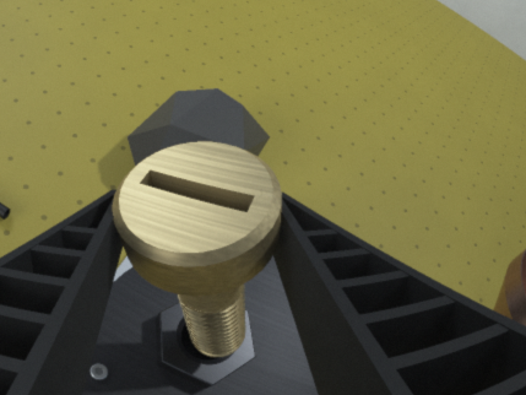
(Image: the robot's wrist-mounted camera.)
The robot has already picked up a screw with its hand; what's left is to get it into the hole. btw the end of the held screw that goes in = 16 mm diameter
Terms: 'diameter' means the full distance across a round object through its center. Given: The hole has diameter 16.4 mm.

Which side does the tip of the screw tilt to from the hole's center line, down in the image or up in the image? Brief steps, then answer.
Tip at [218, 334]
50 mm back along its center line: [202, 241]
If it were straight, that would be at [291, 267]
The difference has a component of 30.0 px up in the image
At about 4.34 px/mm, that's 30.0 / 4.34 = 6.9 mm
Its rear end leans asin(6.9 / 50) = 8° that way, so its tip points down in the image
=> down

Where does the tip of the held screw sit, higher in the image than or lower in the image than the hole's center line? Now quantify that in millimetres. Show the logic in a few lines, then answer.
Tip at [218, 334], hole at [208, 335]
Gap along the axis ≈ 11.2 mm
Pushed straight in, it lands at [207, 343]
Its miss has a component of 7.3 px down in the image
Scale that way ≈ 2.82 px/mm
Offset = 7.3 / 2.82 = 2.6 mm
=> lower, 2.6 mm

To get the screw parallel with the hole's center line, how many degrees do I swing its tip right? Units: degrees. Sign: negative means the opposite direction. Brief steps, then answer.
Tip at [218, 334]
50 mm back along its center line: [202, 241]
If it were straight, that would be at [291, 267]
The difference has a component of 80.5 px left
At about 4.76 px/mm, that's 80.5 / 4.76 = 16.9 mm
Its rear end leans asin(16.9 / 50) = 20° that way, so its tip points right
=> -20
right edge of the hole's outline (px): [232, 336]
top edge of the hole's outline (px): [207, 313]
